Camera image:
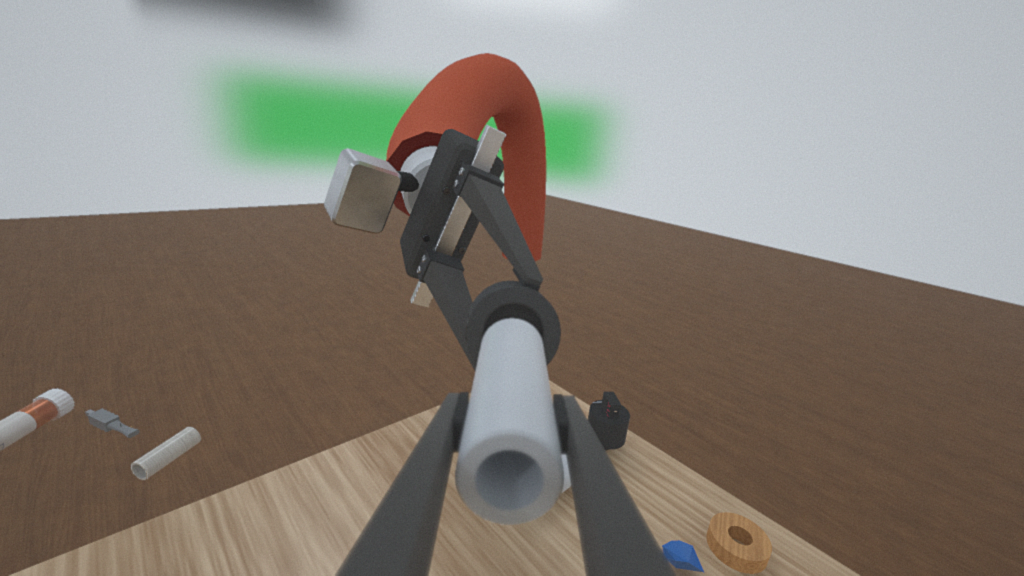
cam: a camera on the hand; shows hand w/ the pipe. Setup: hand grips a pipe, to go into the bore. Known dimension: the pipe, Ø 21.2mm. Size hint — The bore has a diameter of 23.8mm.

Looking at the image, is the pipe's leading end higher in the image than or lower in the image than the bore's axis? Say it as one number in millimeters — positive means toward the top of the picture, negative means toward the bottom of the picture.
0.1
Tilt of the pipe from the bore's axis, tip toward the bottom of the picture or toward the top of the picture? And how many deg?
up, 6.7°
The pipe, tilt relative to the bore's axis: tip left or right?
right
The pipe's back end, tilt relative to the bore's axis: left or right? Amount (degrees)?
left, 4.2°
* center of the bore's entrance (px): [513, 334]
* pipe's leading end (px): [512, 348]
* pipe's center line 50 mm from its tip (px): [510, 424]
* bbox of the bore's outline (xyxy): [483, 304, 543, 363]
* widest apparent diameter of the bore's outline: 60 px
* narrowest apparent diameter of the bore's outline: 59 px
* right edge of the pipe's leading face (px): [542, 348]
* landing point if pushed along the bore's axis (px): [508, 333]
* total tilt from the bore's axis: 7.9°
